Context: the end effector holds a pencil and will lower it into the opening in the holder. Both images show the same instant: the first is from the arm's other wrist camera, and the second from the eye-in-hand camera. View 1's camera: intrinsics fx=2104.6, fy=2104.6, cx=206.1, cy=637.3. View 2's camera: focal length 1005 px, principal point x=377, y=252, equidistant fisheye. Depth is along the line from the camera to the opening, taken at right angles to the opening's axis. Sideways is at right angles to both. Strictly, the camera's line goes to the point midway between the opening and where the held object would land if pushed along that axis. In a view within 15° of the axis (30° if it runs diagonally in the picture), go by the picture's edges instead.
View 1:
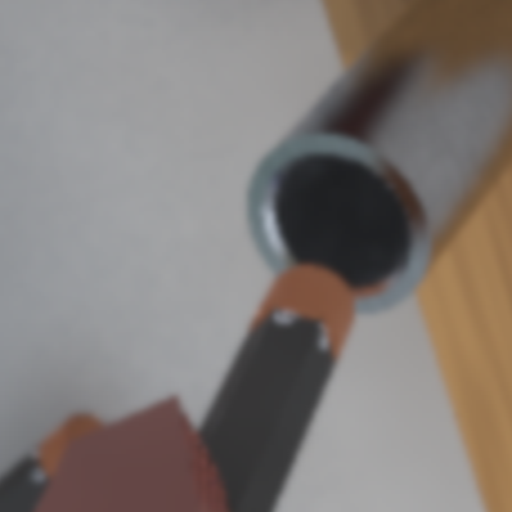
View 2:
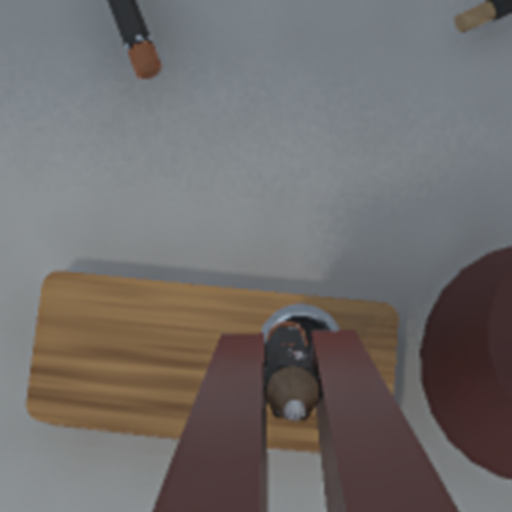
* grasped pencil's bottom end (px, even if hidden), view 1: x=312, y=303
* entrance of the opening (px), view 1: x=337, y=226
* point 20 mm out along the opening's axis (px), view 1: x=237, y=343
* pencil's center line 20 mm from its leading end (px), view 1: x=261, y=414
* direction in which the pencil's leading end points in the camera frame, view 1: [0.24, -0.55, 0.80]
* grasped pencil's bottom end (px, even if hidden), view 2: x=286, y=340
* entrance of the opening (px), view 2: x=300, y=345
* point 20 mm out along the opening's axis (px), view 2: x=302, y=329
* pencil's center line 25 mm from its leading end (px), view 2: x=287, y=353
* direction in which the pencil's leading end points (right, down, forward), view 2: [-0.10, -0.01, 0.99]
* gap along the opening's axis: 8.2 mm
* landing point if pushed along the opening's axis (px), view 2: x=286, y=346
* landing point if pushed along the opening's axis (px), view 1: x=351, y=256
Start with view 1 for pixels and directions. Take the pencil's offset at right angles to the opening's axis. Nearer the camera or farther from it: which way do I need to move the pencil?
Nearer the camera.
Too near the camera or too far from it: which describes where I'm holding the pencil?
Too far from it.
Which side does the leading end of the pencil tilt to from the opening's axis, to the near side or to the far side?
far side
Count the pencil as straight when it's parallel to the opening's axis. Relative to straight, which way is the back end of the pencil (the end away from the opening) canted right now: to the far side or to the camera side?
Camera side
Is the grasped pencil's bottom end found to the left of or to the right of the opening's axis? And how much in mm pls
right, 2.6 mm
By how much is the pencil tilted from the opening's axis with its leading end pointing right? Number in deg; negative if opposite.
-6.8
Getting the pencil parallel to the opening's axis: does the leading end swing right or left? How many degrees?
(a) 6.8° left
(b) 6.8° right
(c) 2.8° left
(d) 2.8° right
b
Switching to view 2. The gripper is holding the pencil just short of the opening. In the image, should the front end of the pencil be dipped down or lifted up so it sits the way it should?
down
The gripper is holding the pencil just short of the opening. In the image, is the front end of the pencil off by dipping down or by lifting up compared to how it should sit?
up
